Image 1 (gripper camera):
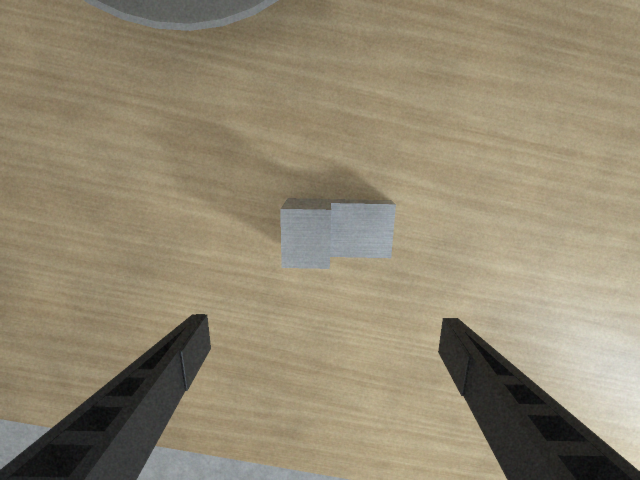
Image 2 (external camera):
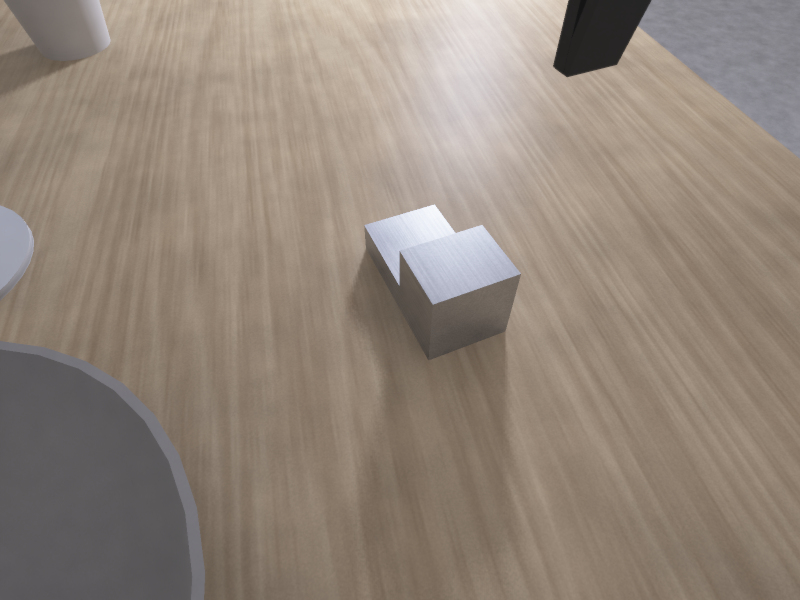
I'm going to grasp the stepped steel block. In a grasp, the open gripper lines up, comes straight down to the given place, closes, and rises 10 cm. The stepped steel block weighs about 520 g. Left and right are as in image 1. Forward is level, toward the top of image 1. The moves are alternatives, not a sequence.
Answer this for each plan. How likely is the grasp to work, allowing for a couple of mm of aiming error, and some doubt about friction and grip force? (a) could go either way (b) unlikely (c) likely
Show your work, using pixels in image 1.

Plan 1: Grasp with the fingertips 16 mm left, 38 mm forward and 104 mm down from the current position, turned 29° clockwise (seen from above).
Open fingertips: (241, 151) and (353, 214)
Their height above the table: 23 mm
Way in: clear.
The fingers overlap it by 15 mm from their tips.
They meet a corner or a slope.
That's too steep for friction to hold.
Answer: b

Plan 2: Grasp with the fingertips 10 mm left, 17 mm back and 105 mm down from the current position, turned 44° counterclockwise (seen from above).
Open fingertips: (270, 300) and (354, 226)
Their height above the table: 21 mm
Way in: clear.
The fingers overlap it by 16 mm from their tips.
They meet a corner or a slope.
That's too steep for friction to hold.
Answer: b
